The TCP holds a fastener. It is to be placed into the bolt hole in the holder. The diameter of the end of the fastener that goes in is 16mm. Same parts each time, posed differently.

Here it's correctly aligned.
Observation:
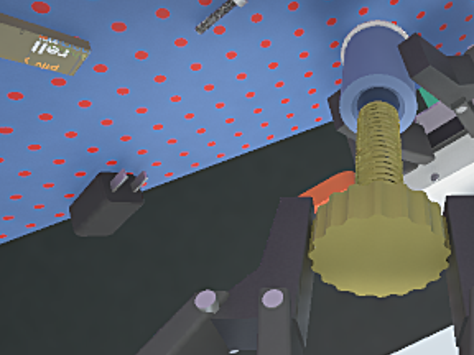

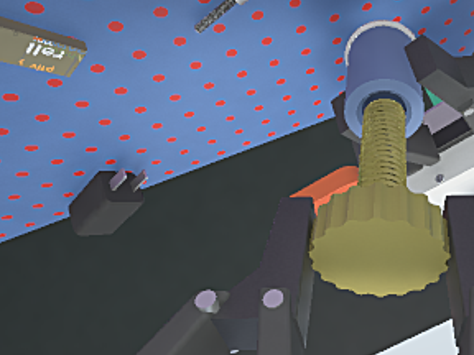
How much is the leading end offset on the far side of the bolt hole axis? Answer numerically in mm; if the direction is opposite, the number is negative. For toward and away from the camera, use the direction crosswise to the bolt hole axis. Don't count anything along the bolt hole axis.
0.1
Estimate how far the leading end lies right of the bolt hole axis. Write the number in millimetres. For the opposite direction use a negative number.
0.1
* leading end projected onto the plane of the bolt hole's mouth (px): (384, 113)

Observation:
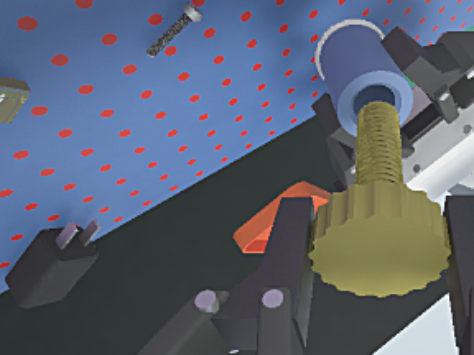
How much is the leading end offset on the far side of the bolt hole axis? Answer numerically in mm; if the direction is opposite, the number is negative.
1.8
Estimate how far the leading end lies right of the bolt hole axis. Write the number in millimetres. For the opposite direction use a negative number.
-0.8
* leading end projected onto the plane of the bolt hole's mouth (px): (375, 111)

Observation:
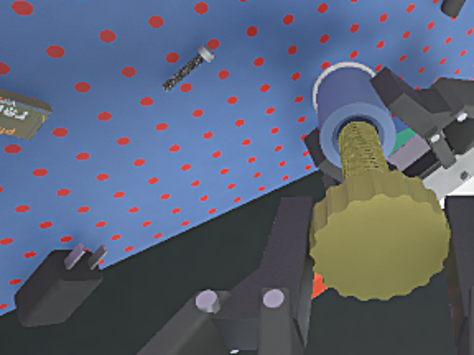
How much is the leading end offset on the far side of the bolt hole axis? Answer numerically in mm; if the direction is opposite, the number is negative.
-0.1
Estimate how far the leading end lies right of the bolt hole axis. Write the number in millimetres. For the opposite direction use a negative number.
-0.1
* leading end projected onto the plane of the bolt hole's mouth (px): (358, 138)

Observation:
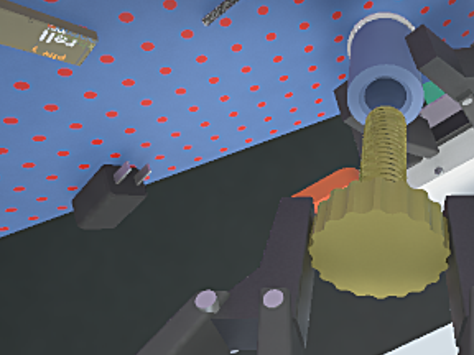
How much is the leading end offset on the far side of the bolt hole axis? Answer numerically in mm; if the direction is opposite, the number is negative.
3.9
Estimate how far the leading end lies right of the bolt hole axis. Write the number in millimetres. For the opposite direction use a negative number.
-0.2
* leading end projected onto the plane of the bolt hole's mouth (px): (385, 108)

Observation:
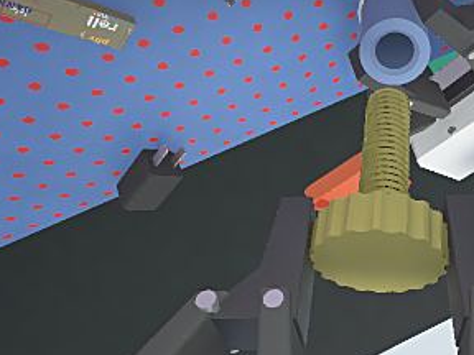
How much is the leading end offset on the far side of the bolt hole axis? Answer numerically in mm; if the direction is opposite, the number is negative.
0.2
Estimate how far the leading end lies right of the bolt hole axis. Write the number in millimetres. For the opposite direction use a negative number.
-3.3
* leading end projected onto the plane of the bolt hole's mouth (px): (386, 54)

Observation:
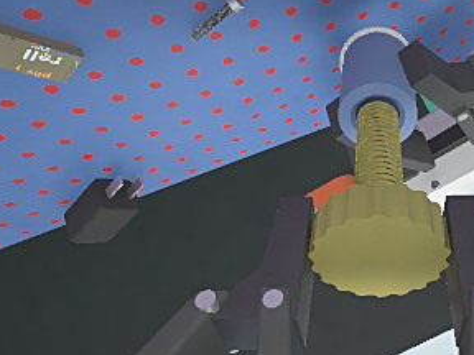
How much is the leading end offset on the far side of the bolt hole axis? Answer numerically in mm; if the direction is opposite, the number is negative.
-0.1
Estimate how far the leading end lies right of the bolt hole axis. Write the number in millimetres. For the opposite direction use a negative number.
0.0
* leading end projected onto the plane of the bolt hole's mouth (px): (377, 117)

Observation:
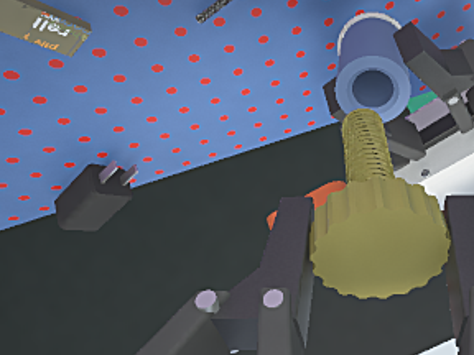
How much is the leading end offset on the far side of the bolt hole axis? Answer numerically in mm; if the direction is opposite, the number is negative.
6.0
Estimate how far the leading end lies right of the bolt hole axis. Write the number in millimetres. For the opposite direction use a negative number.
-3.8
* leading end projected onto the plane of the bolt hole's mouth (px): (363, 105)
